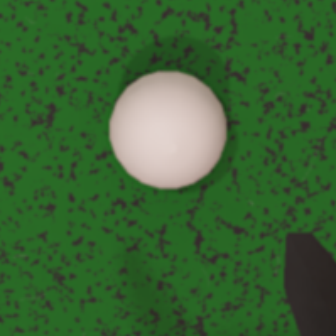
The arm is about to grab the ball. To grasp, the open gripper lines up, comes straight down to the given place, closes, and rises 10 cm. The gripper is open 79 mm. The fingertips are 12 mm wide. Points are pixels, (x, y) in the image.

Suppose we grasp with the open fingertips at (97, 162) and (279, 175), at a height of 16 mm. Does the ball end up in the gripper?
No.
